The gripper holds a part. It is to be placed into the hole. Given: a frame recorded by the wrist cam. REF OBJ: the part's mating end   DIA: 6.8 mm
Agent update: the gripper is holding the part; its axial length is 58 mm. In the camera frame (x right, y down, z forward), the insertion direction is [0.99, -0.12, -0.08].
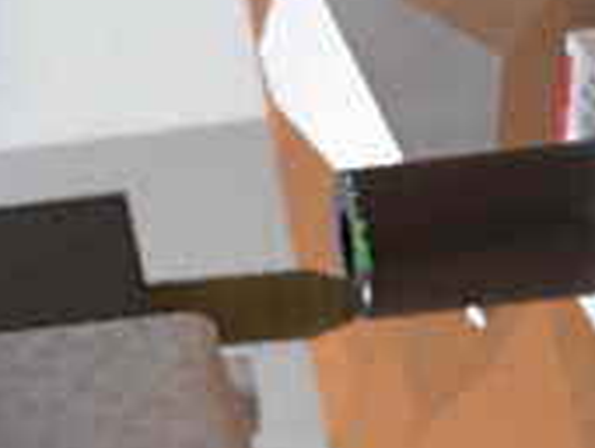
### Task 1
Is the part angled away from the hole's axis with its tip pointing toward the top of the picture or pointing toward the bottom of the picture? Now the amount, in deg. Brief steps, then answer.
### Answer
Tip at (354,300)
10 mm back along its center line: (246,309)
If it were straight, that would be at (247,312)
The difference has a component of 3.4 px toward the top of the picture
At about 10.6 px/mm, that's 3.4 / 10.6 = 0.3 mm
Its rear end leans asin(0.3 / 10) = 2° that way, so its tip points toward the bottom of the picture
Final answer: down, 2°
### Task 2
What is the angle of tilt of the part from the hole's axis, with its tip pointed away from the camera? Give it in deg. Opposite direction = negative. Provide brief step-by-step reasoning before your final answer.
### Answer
If it were straight, the part would be seen about 80° from end-on
It's seen about 87° from end-on
Its rear end leans 87 - 80 = 7° further from the camera, so its tip points nearer to the camera
Final answer: -7
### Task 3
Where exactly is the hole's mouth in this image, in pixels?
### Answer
(347,245)
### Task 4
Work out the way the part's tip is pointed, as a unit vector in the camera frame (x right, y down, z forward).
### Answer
[0.98, -0.10, -0.20]
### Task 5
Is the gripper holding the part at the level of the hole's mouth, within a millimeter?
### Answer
yes
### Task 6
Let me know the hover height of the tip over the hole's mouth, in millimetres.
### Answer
0.4 mm
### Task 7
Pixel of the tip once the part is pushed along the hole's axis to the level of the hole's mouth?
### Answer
(359,300)
